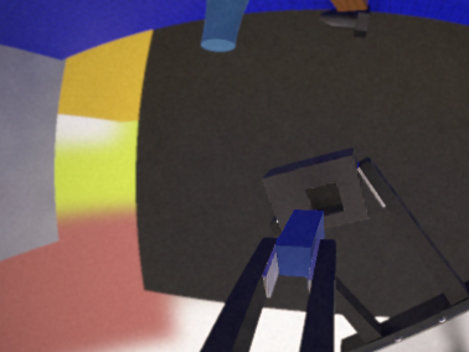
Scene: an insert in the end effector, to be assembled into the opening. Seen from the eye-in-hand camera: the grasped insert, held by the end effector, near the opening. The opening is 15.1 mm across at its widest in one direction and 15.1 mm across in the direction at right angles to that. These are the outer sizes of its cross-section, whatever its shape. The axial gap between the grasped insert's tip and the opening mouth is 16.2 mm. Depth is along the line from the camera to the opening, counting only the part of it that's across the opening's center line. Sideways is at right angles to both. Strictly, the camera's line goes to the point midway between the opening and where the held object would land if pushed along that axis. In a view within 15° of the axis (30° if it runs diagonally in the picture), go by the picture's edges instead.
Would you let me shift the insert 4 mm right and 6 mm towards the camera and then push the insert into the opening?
No. Roll the insert 16° counterclockwise, as seen from its back end. Then make that move, and push it straight in.
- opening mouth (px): x=324, y=200
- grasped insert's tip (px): x=309, y=223
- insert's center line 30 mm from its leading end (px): x=295, y=260
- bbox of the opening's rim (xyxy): [305, 183, 343, 217]
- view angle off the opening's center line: 24°
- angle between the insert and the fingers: 3°
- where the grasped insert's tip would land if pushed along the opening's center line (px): x=314, y=208
